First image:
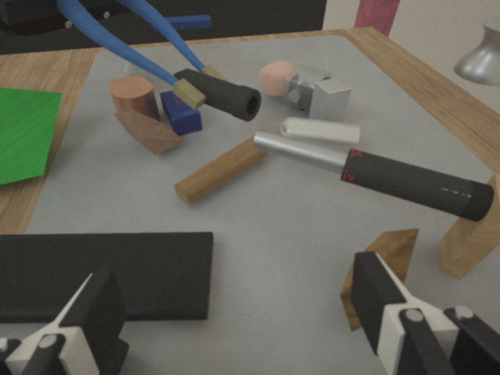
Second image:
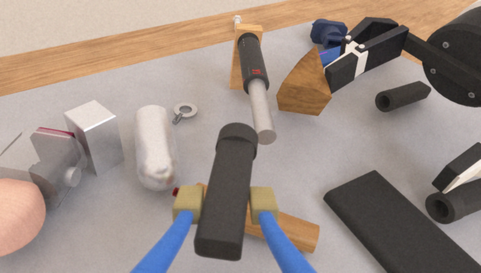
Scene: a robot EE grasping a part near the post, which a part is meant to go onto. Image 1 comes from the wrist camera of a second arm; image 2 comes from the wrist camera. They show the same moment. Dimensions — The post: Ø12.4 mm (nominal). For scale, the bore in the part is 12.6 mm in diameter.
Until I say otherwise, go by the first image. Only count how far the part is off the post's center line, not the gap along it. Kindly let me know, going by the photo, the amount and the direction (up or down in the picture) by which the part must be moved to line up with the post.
Down, 18.8 mm
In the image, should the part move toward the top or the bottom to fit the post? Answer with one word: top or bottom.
bottom
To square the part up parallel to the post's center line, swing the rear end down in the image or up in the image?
Down
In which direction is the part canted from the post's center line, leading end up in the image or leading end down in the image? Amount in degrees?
Down, 5°
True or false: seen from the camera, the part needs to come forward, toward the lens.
True
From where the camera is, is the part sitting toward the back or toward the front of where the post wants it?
back
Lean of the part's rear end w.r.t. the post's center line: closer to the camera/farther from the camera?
Farther
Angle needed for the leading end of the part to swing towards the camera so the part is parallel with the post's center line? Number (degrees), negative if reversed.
-9
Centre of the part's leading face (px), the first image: (252,106)
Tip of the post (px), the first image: (257,139)
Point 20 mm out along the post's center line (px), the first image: (228,130)
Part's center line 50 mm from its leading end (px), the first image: (195,85)
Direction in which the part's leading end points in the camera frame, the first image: [0.81, 0.41, -0.42]
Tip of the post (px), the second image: (266,137)
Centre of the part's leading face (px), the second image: (238,137)
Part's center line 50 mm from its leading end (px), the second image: (223,220)
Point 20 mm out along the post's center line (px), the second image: (271,162)
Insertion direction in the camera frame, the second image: [-0.07, -0.68, 0.73]
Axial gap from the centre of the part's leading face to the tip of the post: 11.9 mm
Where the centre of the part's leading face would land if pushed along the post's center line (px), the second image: (237,122)
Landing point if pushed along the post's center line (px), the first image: (269,110)
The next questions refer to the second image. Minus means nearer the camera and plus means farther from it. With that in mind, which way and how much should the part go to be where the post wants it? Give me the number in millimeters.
+14.2 mm
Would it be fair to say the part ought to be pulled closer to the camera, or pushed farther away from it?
pushed
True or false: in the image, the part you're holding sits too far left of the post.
True
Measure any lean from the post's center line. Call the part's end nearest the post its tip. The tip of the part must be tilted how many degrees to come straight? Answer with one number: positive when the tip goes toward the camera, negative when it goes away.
+2°
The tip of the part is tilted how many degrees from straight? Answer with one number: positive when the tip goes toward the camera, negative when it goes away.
-2°
